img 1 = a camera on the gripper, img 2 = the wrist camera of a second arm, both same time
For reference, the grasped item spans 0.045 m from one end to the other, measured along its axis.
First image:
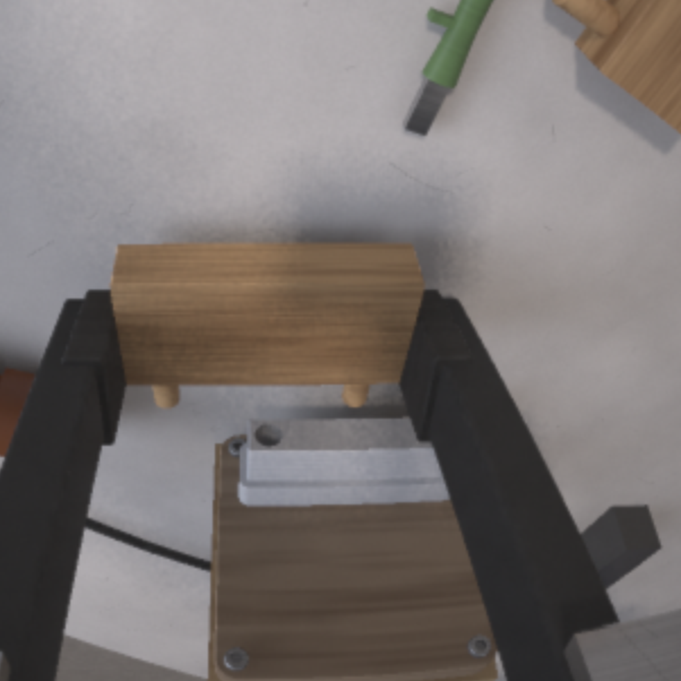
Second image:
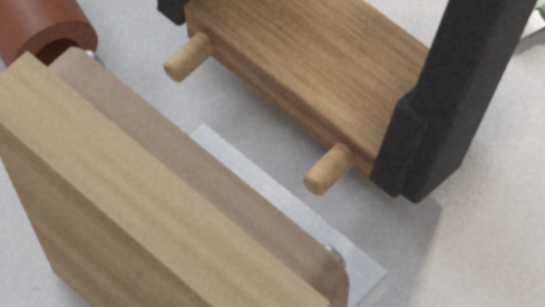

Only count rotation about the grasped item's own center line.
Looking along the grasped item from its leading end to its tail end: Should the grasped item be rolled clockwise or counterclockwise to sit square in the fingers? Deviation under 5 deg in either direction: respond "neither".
neither
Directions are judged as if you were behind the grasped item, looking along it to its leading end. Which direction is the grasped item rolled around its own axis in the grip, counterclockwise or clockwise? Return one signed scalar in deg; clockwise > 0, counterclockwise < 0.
0
